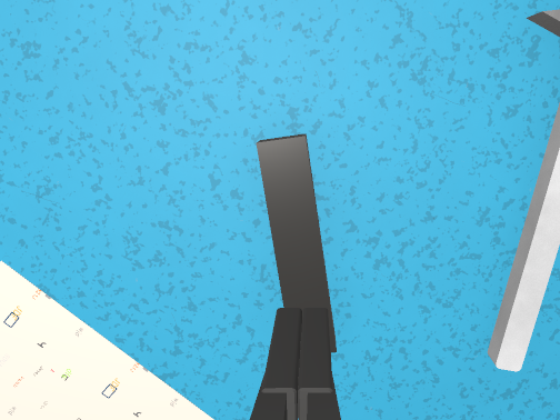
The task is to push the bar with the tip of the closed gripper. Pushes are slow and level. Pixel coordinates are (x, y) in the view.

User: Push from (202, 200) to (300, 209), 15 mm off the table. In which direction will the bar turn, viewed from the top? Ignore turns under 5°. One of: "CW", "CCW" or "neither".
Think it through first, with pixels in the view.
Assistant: In the view, it goes mostly right.
The center of mass is at (299, 247).
The push's line passes above the center of mass.
Pushing right, above the center of mass, turns it clockwise.
Answer: CW
